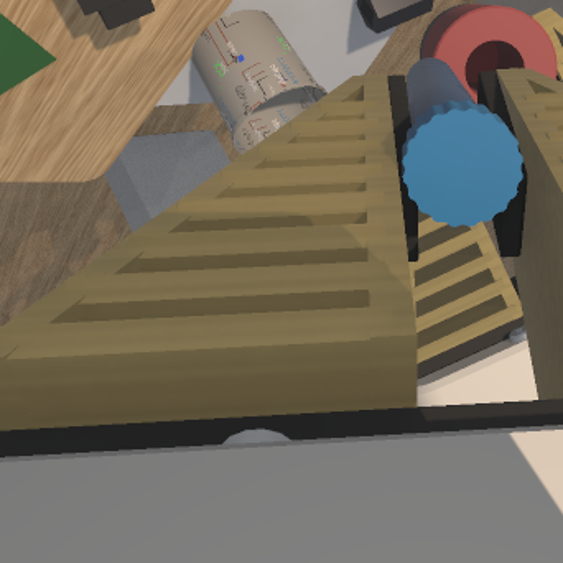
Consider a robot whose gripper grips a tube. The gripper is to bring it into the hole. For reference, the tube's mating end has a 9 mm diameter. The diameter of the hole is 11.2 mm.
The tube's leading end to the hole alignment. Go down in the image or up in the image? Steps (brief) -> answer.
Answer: Tip at (430, 81), hole at (494, 70)
Gap along the axis ≈ 0.9 mm
Pushed straight in, it lands at (430, 81)
Its miss has a component of 10.2 px down in the image
Scale that way ≈ 5.42 px/mm
Offset = 10.2 / 5.42 = 1.9 mm
Answer: Up
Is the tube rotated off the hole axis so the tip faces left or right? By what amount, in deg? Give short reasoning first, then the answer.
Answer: Tip at (430, 81)
50 mm back along its center line: (445, 122)
If it were straight, that would be at (454, 121)
The difference has a component of 9.4 px left
At about 7.93 px/mm, that's 9.4 / 7.93 = 1.2 mm
Its back end leans asin(1.2 / 50) = 1° that way, so its tip points right
Answer: 1° right
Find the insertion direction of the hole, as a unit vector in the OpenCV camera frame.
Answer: [-0.03, -0.23, 0.97]
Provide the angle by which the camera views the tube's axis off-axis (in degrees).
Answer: 6
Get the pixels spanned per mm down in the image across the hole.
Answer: 5.4
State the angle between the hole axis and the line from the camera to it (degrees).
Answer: 9
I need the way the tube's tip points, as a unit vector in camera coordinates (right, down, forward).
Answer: [-0.01, -0.24, 0.97]
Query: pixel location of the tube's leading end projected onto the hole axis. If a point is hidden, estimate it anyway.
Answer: (495, 71)
